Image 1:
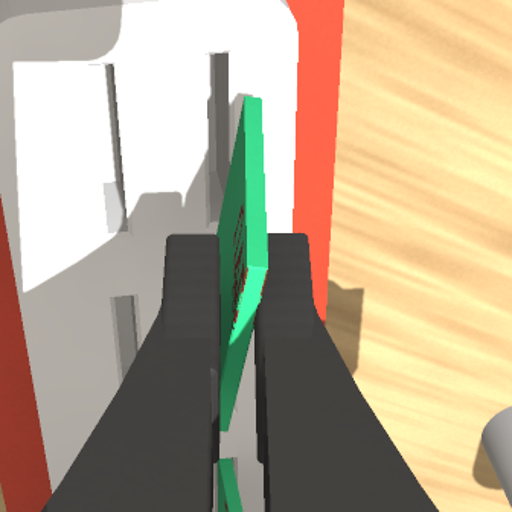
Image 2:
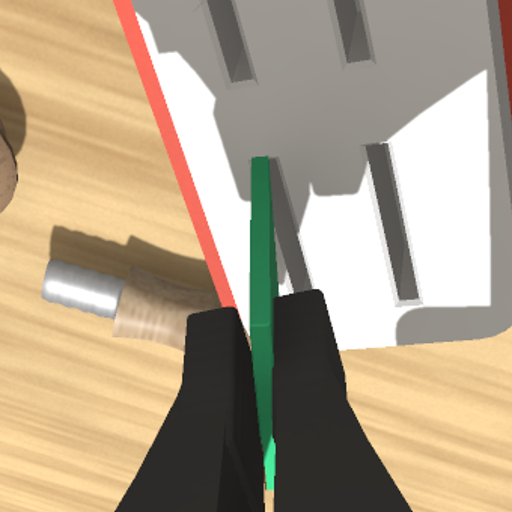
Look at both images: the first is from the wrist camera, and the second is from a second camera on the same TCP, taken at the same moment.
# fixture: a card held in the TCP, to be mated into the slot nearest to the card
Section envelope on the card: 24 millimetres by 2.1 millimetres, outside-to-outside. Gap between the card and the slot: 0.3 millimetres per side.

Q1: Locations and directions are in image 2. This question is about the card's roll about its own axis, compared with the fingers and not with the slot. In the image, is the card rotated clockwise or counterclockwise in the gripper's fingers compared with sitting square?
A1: clockwise
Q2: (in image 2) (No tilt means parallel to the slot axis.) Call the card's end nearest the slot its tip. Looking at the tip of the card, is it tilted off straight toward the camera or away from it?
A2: Away
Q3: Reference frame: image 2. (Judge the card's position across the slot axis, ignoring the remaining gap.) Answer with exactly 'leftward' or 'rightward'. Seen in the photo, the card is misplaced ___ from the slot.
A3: leftward
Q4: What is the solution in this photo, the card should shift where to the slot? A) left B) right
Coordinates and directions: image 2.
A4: B
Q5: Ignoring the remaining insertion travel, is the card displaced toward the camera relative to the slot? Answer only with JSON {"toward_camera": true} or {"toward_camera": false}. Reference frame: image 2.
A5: {"toward_camera": true}
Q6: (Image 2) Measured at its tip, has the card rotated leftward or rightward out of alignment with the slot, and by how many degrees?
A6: Leftward, 8°
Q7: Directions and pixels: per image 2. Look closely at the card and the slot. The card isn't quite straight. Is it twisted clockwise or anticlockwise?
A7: clockwise
